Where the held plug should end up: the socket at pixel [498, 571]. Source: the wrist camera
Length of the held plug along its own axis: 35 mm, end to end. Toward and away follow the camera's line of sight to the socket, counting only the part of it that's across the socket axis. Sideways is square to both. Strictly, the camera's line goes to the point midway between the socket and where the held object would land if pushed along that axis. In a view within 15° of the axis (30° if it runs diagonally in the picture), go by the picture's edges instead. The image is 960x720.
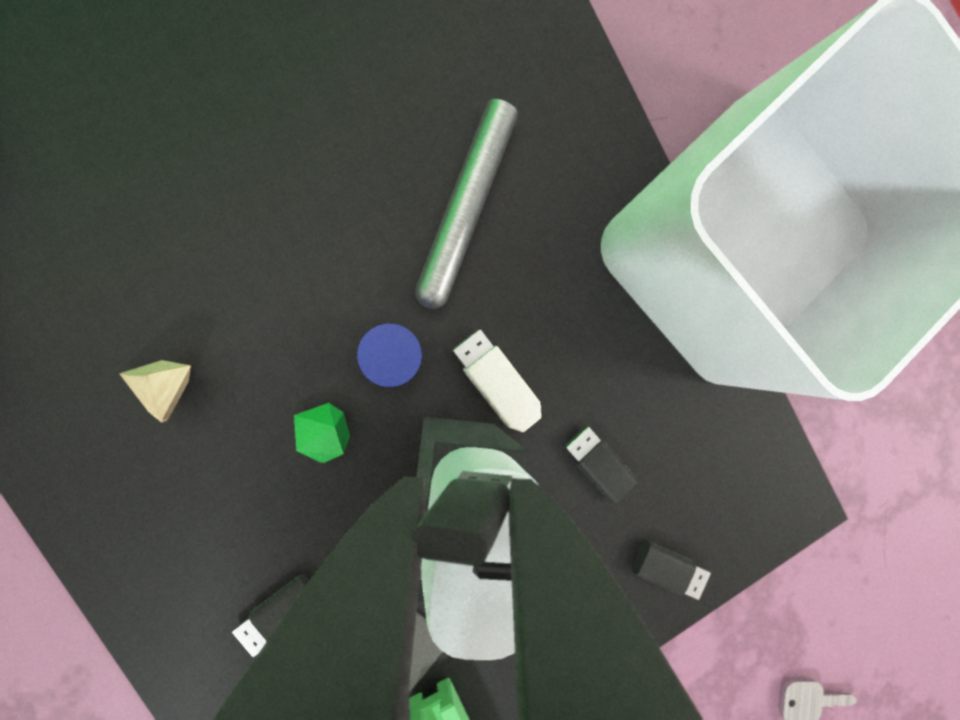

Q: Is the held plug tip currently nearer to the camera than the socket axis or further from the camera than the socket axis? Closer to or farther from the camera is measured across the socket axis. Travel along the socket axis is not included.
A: nearer
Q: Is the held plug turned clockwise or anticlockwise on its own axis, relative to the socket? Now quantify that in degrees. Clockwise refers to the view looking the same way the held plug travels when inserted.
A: 7 deg anticlockwise
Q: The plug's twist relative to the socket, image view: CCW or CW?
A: CCW
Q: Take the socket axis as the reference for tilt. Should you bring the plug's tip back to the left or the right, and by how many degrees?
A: The left, 25°
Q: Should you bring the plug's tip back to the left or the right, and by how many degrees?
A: The left, 25°
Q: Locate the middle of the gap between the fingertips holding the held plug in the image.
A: (467, 495)
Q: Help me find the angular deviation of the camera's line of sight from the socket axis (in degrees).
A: 25
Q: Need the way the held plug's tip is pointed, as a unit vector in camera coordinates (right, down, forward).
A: [0.25, -0.18, 0.95]
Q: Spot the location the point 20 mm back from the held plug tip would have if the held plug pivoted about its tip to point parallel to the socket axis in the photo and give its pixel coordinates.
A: (502, 501)
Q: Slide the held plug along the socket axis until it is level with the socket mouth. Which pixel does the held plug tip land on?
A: (485, 478)
